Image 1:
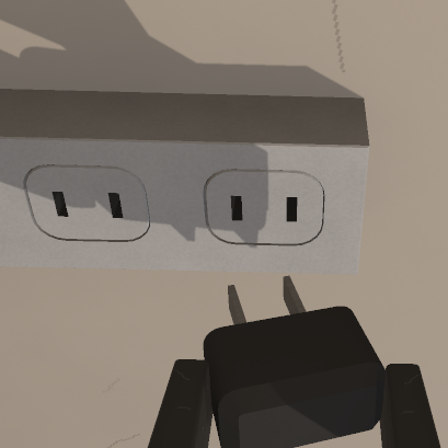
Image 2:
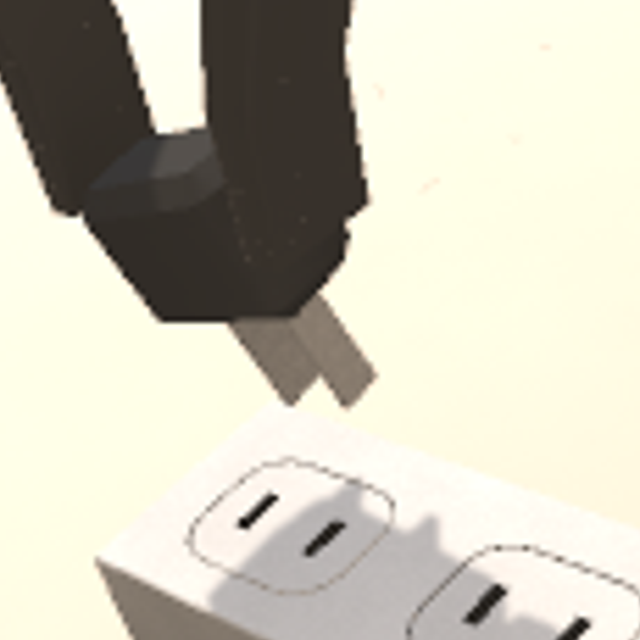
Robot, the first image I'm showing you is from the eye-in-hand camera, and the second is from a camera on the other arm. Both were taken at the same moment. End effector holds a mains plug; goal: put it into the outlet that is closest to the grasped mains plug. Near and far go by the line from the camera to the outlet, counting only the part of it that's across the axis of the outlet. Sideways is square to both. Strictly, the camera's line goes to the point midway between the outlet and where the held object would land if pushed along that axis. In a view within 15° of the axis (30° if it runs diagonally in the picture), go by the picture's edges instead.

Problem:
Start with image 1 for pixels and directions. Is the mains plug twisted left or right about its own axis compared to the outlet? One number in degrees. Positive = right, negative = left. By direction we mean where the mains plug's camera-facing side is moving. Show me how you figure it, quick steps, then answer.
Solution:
Across its tip, its midline runs from (227, 296) to (289, 285)
Matched to the outlet, that would run from (227, 296) to (289, 285)
So it's rolled about 0°
Answer: 0
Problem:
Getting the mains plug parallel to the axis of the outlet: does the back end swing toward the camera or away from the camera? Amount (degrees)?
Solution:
Away, 11°
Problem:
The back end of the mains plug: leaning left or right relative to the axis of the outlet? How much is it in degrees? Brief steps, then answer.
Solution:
Tip at (258, 291)
30 mm back along its center line: (293, 381)
If it were straight, that would be at (248, 403)
The difference has a component of 42.1 px right
At about 5.24 px/mm, that's 42.1 / 5.24 = 8.0 mm
Its back end leans asin(8.0 / 30) = 15° that way, so its tip points left
Answer: Right, 15°
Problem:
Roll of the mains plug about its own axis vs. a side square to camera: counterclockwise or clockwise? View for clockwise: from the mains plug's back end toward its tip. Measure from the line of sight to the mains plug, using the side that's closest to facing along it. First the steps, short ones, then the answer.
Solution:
Across its tip, its midline runs from (227, 296) to (289, 285)
Square to the camera, that would run from (229, 302) to (288, 279)
So it's rolled about 15° clockwise
Answer: Clockwise
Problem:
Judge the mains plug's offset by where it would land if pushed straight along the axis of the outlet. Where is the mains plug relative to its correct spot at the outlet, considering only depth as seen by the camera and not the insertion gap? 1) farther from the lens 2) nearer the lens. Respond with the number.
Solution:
1
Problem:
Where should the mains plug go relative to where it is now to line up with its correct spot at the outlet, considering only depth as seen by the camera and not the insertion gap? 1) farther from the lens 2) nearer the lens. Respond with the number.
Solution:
2
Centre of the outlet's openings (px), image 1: (264, 209)
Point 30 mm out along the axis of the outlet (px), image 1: (255, 303)
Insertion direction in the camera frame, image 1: [0.00, -0.59, 0.81]
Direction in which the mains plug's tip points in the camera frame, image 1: [-0.28, -0.44, 0.85]
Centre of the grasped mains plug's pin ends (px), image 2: (332, 392)
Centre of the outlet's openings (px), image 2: (289, 524)
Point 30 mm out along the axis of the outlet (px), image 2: (229, 345)
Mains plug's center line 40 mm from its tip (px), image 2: (165, 158)
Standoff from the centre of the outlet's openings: 13.4 mm
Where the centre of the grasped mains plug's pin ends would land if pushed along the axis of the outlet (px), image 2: (355, 468)
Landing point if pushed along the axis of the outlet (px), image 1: (262, 251)
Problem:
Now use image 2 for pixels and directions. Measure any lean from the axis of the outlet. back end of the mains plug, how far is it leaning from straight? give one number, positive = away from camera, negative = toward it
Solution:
+8°
